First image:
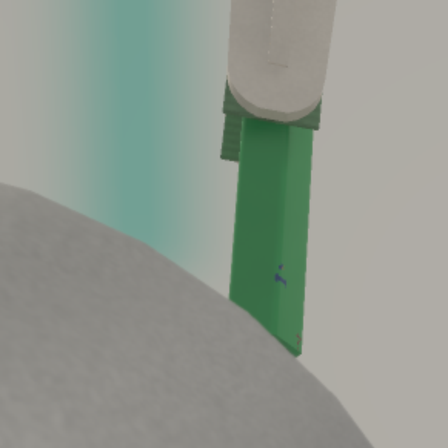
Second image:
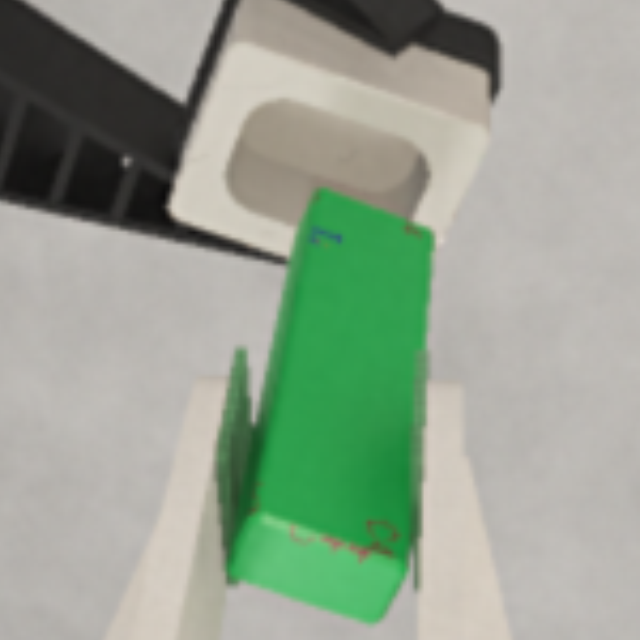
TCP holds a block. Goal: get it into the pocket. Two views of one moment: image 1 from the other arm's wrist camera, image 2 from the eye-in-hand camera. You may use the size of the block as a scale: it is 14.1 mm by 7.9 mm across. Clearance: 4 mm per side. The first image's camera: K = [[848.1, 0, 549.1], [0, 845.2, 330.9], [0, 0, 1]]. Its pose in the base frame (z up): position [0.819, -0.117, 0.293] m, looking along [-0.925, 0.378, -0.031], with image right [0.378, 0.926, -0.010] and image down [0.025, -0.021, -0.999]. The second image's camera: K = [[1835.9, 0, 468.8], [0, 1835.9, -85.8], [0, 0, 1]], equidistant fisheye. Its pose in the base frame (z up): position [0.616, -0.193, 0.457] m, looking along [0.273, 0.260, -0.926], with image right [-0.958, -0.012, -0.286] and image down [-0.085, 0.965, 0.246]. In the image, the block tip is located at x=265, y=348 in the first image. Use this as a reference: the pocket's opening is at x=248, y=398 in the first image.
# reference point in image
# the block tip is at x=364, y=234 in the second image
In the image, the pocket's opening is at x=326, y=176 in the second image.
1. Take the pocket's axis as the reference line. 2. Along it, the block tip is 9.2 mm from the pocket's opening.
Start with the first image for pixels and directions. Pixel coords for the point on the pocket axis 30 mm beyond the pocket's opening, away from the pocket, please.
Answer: x=267, y=215
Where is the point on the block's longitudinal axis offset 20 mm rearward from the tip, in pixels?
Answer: x=272, y=230
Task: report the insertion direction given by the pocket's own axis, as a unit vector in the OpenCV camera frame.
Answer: [0.00, 0.96, -0.28]
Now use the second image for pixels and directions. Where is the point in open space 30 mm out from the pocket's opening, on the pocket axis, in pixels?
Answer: x=306, y=329
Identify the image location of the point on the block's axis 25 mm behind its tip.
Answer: x=345, y=364
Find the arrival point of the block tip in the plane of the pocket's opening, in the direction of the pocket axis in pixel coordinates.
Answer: x=368, y=191
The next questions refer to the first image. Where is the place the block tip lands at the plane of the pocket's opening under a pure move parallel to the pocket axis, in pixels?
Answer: x=259, y=405
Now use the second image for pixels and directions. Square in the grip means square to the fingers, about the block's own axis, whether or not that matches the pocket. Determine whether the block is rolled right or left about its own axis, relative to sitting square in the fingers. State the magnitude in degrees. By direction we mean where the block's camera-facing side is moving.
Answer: 23° right
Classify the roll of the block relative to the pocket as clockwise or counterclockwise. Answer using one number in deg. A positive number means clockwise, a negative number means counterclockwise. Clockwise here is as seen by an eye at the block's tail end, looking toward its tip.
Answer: 1
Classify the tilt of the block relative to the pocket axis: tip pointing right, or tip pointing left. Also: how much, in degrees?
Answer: 2° right
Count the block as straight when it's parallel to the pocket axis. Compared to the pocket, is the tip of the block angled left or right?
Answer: Right.
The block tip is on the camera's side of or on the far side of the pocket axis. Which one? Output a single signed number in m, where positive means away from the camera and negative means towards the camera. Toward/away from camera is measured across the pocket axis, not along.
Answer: 0.0013
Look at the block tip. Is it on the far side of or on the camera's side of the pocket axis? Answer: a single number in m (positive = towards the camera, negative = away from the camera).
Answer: -0.0013
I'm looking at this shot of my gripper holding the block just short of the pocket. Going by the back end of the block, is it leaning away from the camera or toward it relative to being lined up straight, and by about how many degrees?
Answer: Toward the camera, 2°
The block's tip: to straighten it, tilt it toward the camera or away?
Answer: Toward, by 2°.
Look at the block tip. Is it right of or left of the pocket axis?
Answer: right
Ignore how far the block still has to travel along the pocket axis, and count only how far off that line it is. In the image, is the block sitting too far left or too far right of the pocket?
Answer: Right
